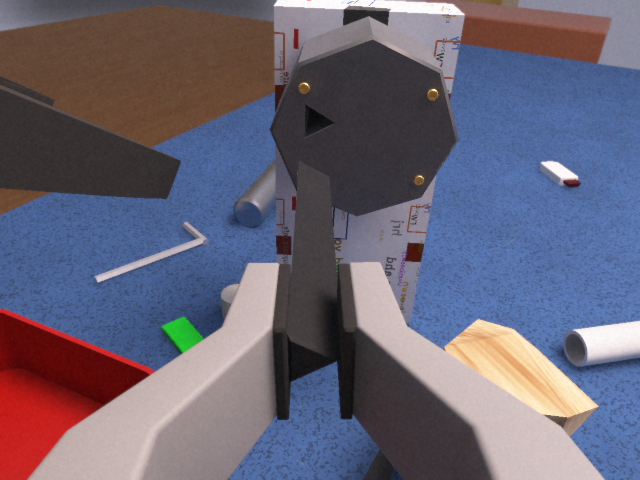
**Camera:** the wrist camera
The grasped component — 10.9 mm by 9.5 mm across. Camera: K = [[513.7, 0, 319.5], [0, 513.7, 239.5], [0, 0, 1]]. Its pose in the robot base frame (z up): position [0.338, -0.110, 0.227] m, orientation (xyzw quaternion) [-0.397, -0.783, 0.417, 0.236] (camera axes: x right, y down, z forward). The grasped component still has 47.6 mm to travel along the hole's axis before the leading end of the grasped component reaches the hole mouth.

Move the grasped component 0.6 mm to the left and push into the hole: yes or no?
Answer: No. Swing the grasped component's rear end 2 degrees to the left and 5 degrees further from the camera, pivoting on its tip. Turn it 2 degrees clockwise, as seen from its rear end. Then make that move, and slide it straight in.
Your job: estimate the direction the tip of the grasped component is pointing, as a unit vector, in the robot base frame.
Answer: [-0.81, -0.58, -0.08]
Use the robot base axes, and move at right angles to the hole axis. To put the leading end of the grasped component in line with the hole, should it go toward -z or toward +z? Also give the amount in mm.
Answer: 0.5 mm +z
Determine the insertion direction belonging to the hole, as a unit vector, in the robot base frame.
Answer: [-0.84, -0.54, 0.00]
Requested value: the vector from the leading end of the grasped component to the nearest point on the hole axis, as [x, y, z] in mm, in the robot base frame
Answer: [0.3, -0.5, 0.5]
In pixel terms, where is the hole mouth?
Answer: (314,122)
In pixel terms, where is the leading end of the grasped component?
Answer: (309,176)
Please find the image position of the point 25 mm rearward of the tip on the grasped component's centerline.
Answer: (308,209)
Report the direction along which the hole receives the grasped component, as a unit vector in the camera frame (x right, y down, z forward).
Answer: [0.04, -0.54, 0.84]
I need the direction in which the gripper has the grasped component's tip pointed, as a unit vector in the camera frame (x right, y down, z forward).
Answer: [-0.01, -0.48, 0.88]
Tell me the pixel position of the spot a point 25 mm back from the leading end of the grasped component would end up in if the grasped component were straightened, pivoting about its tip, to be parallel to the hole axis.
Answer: (303,215)
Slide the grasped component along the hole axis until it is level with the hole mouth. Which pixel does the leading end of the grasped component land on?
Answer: (316,123)
